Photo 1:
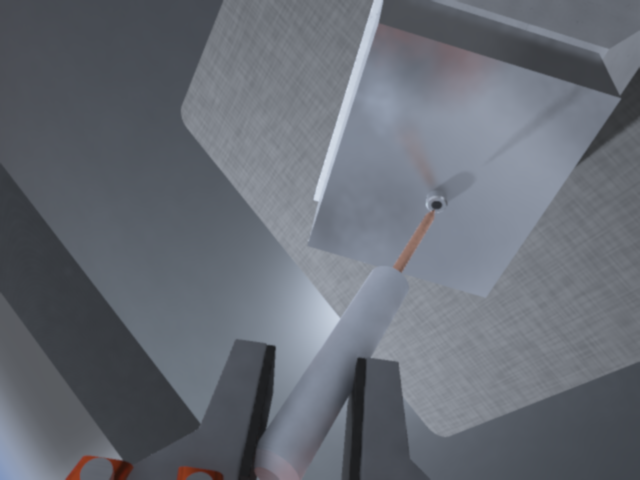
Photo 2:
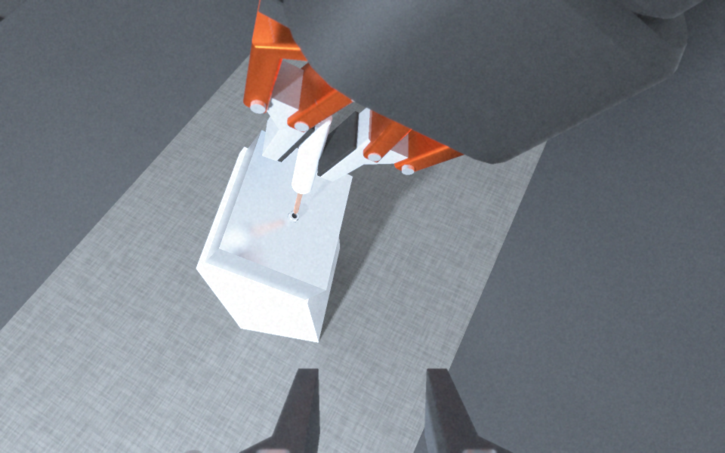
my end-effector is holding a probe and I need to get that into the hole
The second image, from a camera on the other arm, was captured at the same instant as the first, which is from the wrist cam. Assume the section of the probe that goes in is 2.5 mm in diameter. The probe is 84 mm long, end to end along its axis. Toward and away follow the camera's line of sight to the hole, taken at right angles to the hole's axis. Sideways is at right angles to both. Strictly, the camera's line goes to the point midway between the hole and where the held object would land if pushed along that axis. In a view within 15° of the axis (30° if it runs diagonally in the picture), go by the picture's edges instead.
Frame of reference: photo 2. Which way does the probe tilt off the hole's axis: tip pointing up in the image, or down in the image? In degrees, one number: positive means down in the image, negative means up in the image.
15

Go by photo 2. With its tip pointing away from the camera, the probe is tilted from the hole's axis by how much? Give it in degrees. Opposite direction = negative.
11

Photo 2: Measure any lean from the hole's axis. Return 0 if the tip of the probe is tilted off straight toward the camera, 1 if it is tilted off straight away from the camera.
1
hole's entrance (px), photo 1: [436, 205]
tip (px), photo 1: [434, 209]
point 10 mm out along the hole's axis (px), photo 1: [436, 229]
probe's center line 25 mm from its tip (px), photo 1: [400, 265]
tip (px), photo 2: [295, 214]
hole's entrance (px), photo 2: [294, 215]
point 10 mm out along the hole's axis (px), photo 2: [302, 208]
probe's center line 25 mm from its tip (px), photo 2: [300, 191]
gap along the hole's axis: 2.1 mm
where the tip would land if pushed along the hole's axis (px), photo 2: [293, 215]
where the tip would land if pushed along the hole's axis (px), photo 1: [434, 205]
